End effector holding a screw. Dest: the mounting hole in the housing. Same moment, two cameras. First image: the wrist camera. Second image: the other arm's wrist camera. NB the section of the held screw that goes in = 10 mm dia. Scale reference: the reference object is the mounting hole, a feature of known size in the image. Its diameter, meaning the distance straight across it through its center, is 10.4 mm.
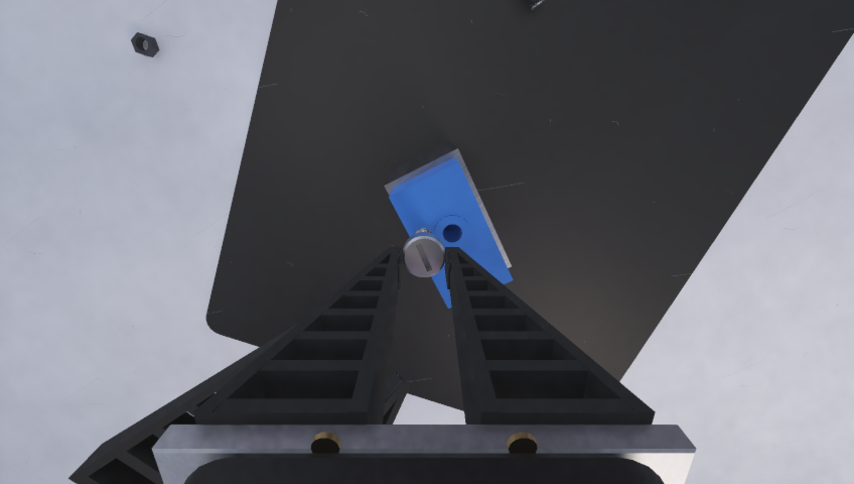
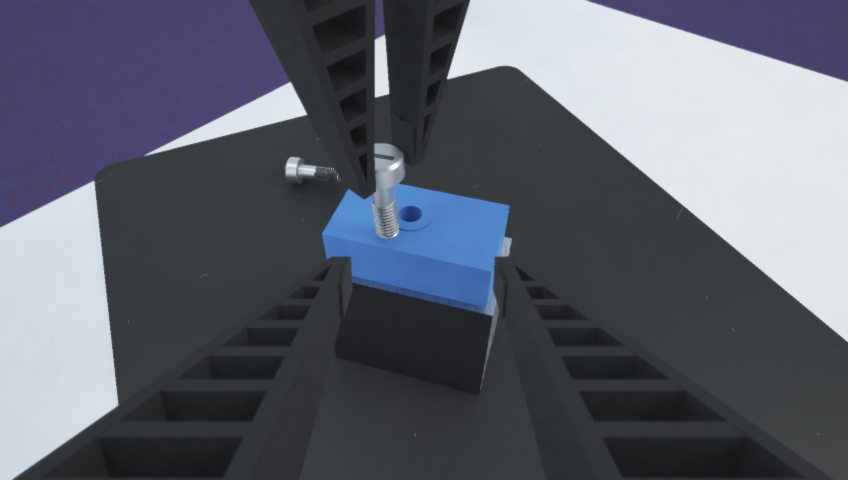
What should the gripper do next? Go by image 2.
Tilt the screw's rear end 3° to the right and 3° nearer to the camera, pivoting on its leading end. Shift the screw 10.0 mm to the right and 11.7 mm further from the camera. Then slide it straight in.
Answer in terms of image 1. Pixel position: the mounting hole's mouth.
(452, 233)
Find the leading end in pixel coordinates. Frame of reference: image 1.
(423, 236)
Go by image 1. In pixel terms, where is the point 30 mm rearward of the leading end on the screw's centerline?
(424, 252)
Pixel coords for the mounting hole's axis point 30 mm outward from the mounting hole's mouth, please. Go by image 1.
(457, 253)
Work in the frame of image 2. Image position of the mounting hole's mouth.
(410, 213)
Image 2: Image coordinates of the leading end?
(387, 231)
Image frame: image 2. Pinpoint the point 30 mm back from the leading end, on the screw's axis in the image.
(380, 173)
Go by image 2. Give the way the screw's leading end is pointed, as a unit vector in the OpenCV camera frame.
[0.05, 0.72, 0.69]
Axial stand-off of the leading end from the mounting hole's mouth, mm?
1.4 mm
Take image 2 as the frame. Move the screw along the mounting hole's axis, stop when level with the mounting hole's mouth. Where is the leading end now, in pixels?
(387, 233)
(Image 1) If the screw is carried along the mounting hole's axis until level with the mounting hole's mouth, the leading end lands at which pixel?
(423, 236)
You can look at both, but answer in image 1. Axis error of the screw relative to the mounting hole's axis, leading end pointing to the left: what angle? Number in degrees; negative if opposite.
+1
